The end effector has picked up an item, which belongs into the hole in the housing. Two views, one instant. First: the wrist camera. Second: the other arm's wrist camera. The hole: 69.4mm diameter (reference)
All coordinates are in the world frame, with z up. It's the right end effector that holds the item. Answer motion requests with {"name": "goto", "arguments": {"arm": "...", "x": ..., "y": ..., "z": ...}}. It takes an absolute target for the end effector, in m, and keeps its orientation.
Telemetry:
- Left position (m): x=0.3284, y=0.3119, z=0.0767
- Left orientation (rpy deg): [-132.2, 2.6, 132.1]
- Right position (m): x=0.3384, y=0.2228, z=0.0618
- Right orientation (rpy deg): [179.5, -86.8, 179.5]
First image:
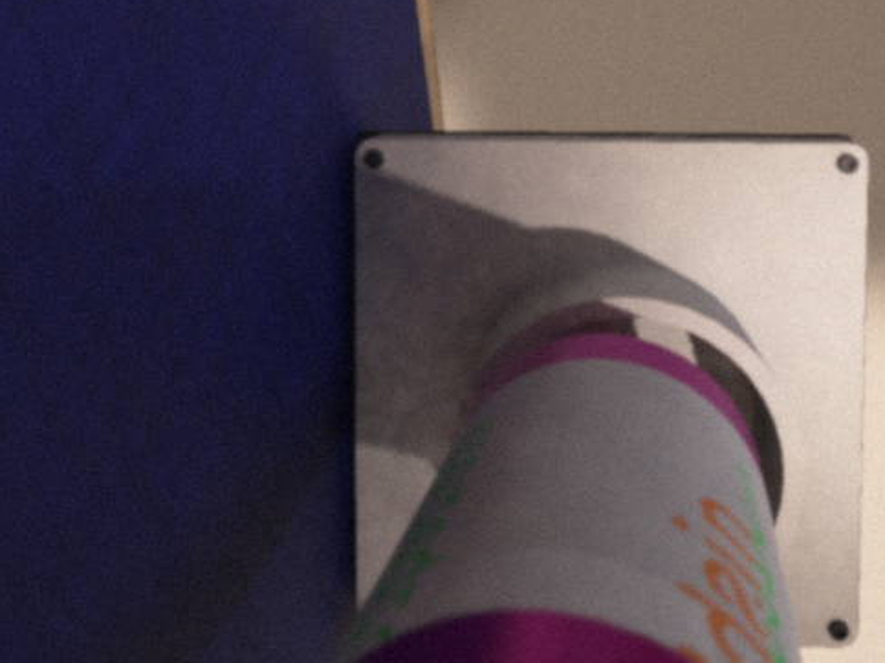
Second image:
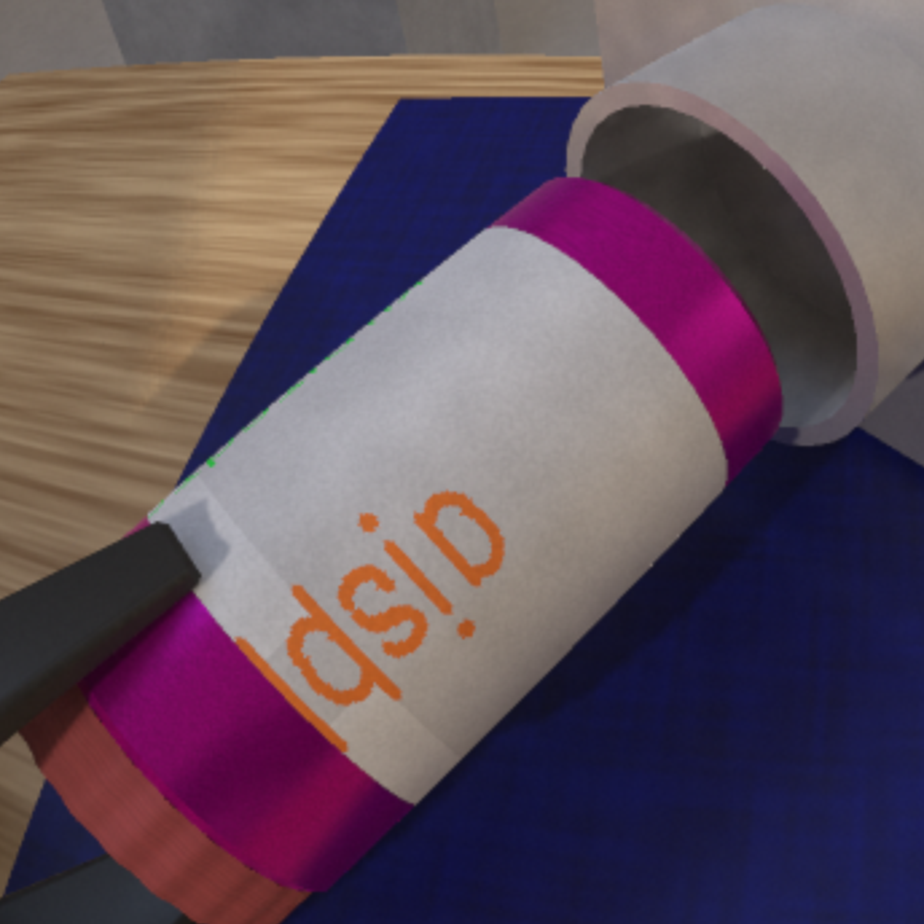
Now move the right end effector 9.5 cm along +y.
{"name": "goto", "arguments": {"arm": "right", "x": 0.3384, "y": 0.3178, "z": 0.0618}}
